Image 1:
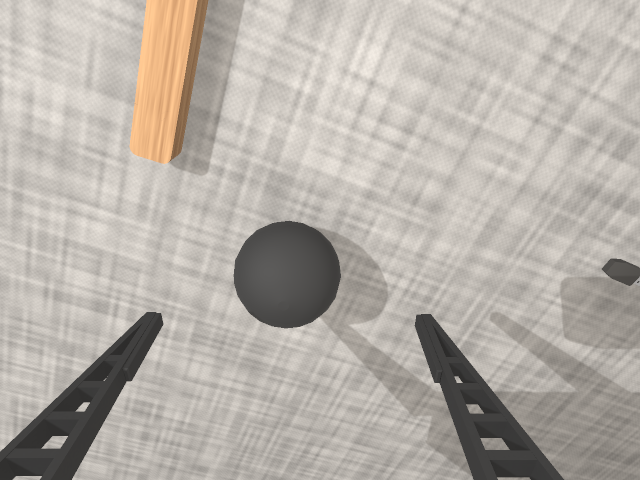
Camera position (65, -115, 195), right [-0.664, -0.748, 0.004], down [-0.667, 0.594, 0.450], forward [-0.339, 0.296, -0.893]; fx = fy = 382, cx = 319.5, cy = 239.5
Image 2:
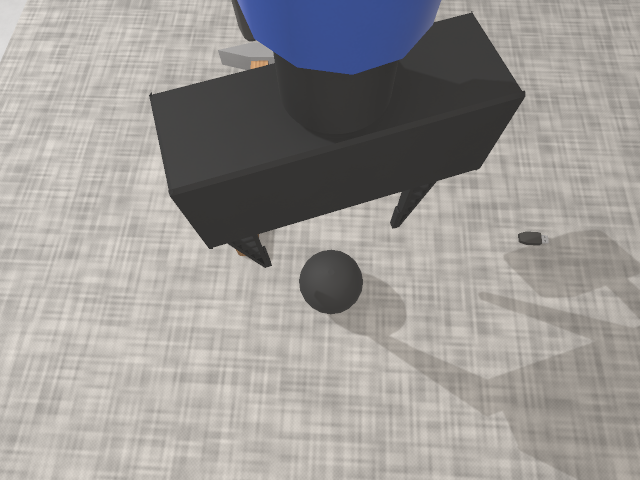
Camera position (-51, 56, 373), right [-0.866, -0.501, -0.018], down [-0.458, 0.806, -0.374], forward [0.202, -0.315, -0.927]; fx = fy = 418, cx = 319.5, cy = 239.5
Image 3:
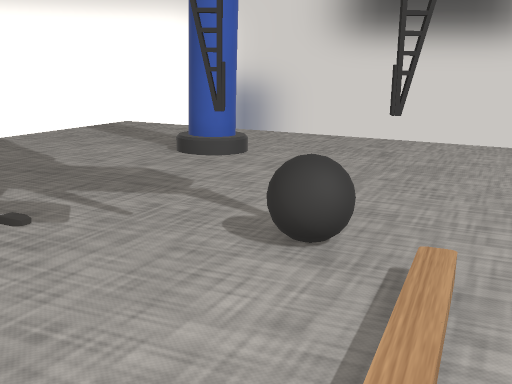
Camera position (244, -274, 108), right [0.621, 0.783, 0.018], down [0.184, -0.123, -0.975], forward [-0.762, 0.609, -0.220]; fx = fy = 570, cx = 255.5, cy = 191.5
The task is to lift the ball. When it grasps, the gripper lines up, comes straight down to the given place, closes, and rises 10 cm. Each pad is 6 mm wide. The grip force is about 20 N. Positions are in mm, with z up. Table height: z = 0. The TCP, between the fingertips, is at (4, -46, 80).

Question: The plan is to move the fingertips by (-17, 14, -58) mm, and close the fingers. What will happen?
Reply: It's held firmly, and lifts cleanly.
